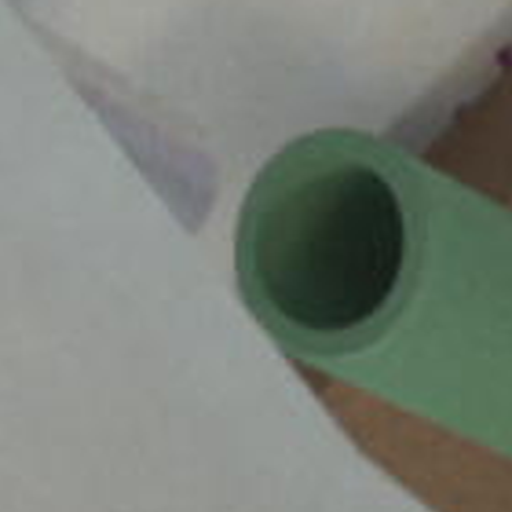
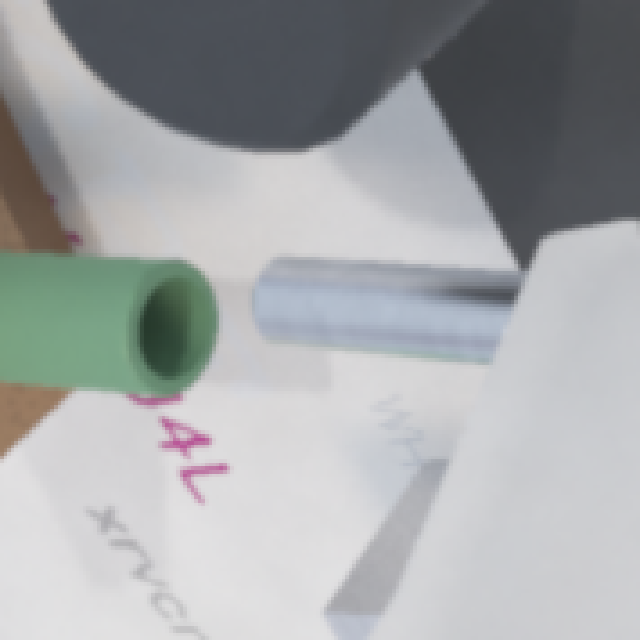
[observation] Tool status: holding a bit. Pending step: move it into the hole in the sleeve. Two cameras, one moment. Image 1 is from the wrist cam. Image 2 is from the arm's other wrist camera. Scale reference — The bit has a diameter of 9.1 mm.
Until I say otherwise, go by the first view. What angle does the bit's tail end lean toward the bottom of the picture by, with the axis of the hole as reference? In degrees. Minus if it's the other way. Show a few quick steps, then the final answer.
Leading end at (163, 185)
10 mm back along its center line: (64, 127)
If it were straight, that would be at (61, 133)
The difference has a component of 6.8 px toward the top of the picture
At about 17.26 px/mm, that's 6.8 / 17.26 = 0.4 mm
Its tail end leans asin(0.4 / 10) = 2° that way, so its leading end points toward the bottom of the picture
Final answer: -2
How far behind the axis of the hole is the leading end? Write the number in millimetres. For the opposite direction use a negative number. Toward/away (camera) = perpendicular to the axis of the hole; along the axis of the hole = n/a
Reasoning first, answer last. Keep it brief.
The first view: leading end at (163, 185), hole at (327, 241)
The second view: leading end at (273, 299), hole at (175, 328)
Let g be the gap along the axis, d the offset away from the first view's camera, and s the offset downward in the first view
s ≈ 1.6 mm
In the first view it looks 9.7 mm out along the axis: 0.58 g + 0.81 d - 0.01 s = 9.7
In the second view it looks -3.6 mm across the axis (down is positive): -0.9 d - 0.44 s = -3.6
Solving: g = 12.3 mm, d = 3.2 mm
Final answer: 3.2
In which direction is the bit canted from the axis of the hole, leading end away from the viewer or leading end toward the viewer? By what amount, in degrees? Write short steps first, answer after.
If it were straight, the bit would be seen about 39° from end-on
It's seen about 39° from end-on
Its tail end leans 39 - 39 = 0°
Final answer: 0 degrees
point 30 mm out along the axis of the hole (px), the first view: (25, 84)
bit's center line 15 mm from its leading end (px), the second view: (400, 309)
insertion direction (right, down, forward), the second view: [-0.92, -0.01, 0.39]
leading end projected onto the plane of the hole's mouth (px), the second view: (179, 293)
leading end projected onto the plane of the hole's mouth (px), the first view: (278, 243)
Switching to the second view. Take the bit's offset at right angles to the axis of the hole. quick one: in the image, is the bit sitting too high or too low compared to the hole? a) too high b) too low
a
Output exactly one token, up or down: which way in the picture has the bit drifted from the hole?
up
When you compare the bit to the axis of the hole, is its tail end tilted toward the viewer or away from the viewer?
away
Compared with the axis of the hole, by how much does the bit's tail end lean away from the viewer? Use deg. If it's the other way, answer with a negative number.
2
